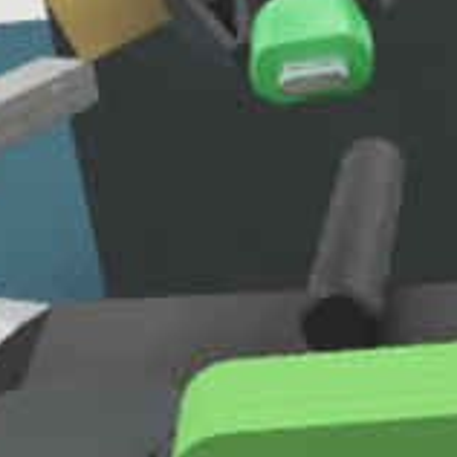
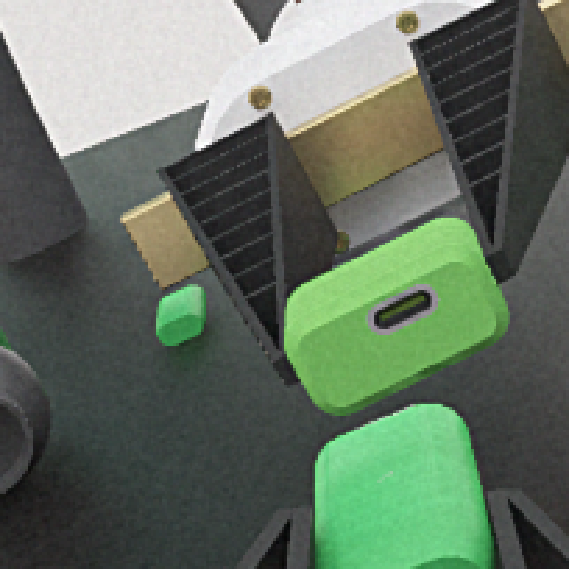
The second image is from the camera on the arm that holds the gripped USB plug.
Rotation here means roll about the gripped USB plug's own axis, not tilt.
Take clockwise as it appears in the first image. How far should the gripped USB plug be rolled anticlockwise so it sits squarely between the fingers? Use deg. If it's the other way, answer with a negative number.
18.4
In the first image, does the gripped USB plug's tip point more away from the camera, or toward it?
toward
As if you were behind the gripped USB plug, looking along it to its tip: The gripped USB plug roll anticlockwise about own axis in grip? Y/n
yes
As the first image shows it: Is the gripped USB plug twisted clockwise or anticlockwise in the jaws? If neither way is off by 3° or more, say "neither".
clockwise
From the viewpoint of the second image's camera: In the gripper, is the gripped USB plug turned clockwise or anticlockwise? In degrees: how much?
anticlockwise, 18.4°
